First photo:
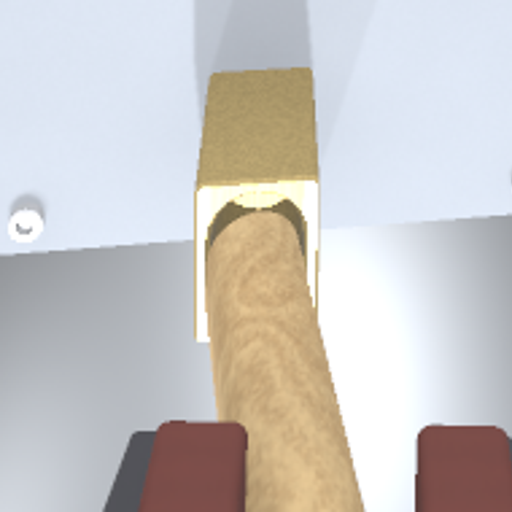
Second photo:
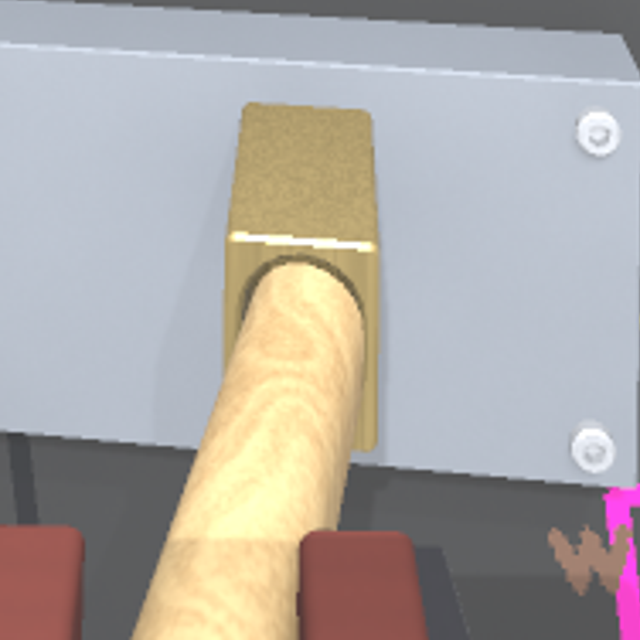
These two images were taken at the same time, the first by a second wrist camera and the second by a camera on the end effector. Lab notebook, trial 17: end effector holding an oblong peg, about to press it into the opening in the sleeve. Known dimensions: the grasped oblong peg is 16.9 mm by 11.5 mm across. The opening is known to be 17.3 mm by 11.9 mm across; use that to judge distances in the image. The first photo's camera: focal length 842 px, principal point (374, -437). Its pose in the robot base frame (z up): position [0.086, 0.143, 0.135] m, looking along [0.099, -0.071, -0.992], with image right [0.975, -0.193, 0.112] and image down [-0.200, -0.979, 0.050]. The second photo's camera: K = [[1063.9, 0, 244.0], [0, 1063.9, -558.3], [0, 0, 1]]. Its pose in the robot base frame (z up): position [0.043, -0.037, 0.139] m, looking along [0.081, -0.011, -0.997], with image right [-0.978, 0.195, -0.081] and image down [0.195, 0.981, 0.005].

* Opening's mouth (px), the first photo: (256, 261)
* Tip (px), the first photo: (252, 275)
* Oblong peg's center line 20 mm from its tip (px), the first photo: (283, 450)
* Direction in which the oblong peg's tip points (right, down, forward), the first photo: [-0.30, -0.09, 0.95]
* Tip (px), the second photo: (305, 352)
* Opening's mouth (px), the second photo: (300, 345)
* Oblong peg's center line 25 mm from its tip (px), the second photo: (236, 608)
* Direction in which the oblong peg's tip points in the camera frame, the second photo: [0.27, 0.04, 0.96]
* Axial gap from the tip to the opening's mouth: 1 mm
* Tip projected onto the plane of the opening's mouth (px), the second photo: (306, 340)
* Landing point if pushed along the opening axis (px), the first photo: (252, 265)
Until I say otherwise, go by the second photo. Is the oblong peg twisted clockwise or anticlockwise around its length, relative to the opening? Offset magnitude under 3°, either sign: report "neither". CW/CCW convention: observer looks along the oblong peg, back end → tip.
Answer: neither
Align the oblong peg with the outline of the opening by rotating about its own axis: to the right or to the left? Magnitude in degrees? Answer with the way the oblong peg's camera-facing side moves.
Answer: Left, 1°
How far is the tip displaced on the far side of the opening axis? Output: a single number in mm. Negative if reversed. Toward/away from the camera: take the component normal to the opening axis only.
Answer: -1
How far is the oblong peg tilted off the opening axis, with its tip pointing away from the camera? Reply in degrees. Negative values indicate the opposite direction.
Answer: 2
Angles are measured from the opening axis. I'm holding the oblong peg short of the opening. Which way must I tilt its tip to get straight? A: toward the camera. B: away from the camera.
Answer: A
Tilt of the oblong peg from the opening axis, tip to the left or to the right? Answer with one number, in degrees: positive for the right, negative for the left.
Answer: 11
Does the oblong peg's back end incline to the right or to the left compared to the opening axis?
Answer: Left
